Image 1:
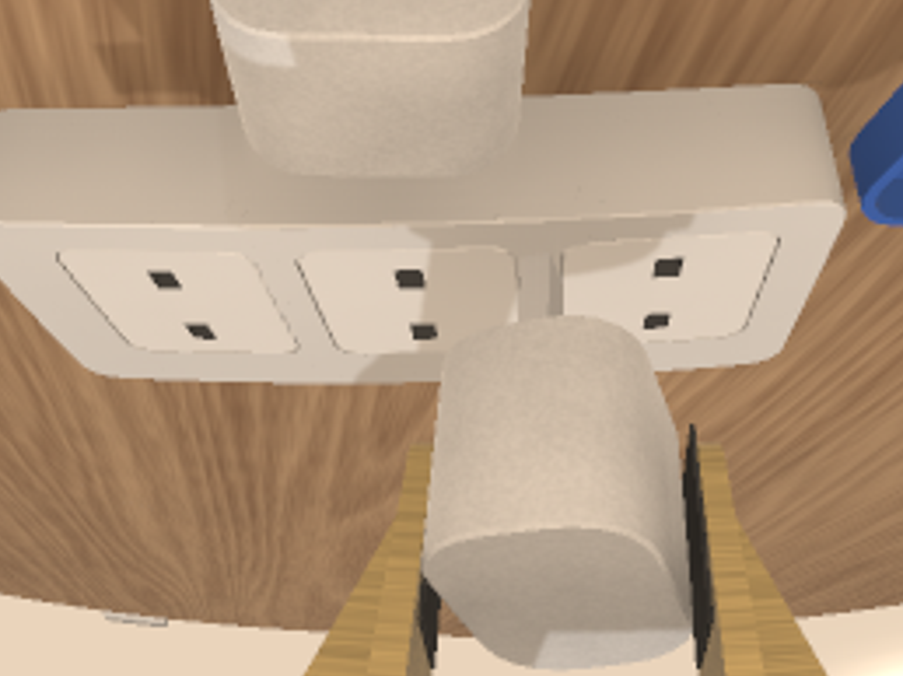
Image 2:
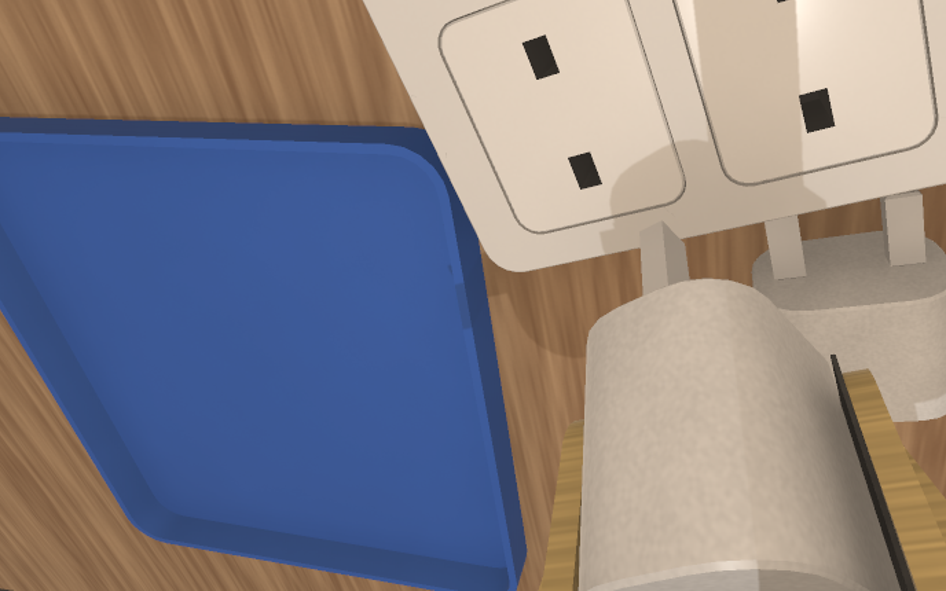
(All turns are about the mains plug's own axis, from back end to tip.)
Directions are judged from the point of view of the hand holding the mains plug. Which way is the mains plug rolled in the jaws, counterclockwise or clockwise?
counterclockwise
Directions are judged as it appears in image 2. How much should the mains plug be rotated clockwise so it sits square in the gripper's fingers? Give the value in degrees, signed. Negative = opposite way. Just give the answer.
16
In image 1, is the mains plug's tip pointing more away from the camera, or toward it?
away
